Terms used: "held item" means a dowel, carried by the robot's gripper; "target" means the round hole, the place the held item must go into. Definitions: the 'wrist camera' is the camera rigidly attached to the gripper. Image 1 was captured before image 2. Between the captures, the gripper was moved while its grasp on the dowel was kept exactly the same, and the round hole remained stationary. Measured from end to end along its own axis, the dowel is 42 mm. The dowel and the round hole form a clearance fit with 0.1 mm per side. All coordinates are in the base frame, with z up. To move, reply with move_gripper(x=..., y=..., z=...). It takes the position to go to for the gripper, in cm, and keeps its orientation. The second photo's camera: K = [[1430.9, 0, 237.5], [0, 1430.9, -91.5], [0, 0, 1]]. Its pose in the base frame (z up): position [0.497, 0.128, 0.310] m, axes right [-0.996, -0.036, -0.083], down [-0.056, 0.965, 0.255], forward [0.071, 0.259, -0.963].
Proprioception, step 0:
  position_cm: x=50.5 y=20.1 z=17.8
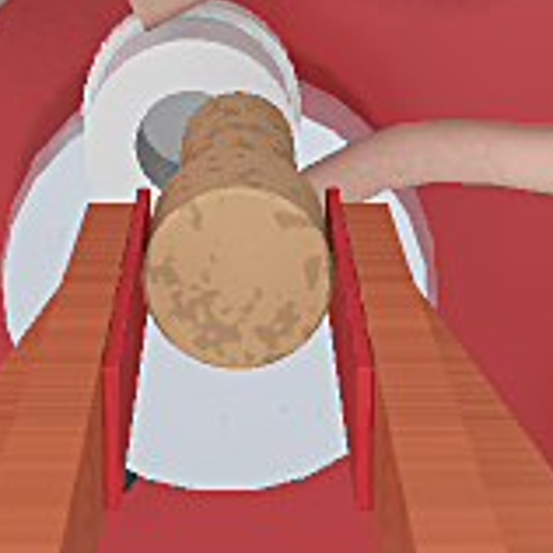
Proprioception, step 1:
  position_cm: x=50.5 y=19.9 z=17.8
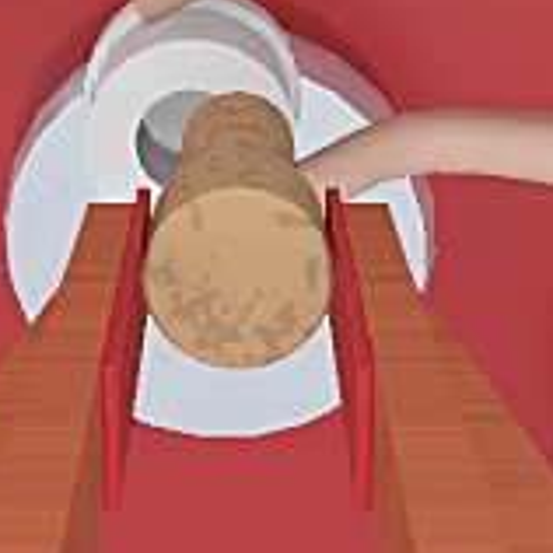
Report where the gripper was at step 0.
x=50.5 y=20.1 z=17.8
